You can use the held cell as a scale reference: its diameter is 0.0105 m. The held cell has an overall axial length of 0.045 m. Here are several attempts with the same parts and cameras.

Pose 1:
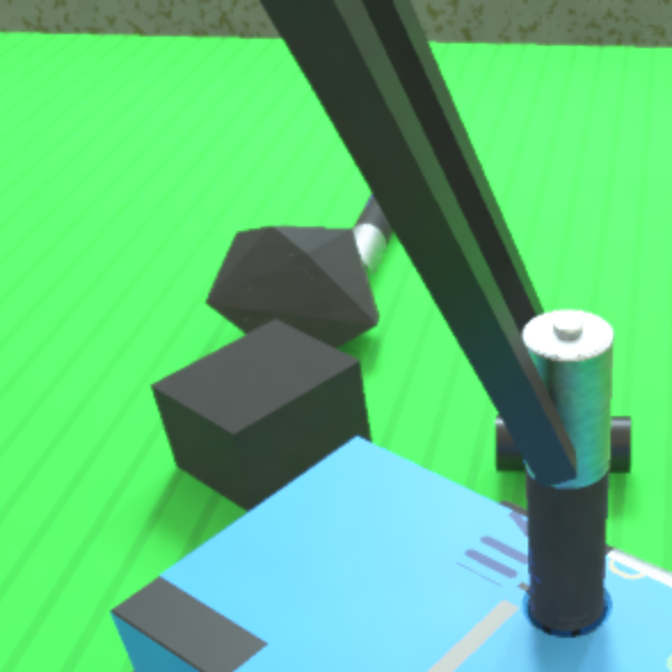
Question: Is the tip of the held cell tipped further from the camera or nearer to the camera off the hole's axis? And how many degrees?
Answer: 0°

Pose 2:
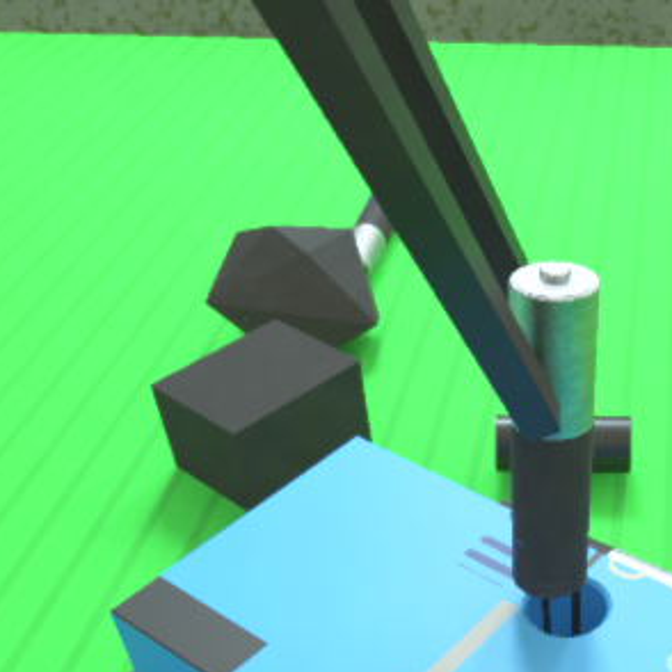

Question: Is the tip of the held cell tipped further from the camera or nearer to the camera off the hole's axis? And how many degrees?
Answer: Nearer, 5°

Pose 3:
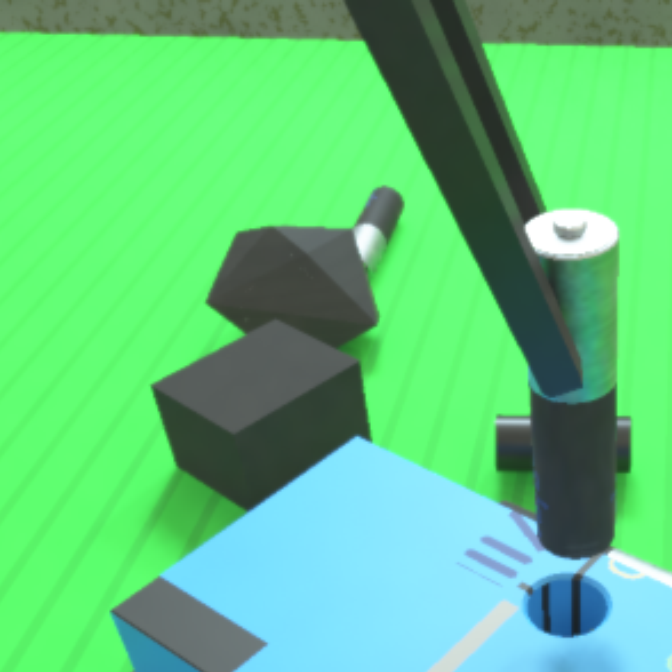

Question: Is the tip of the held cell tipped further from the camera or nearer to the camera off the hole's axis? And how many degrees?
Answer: Further, 2°
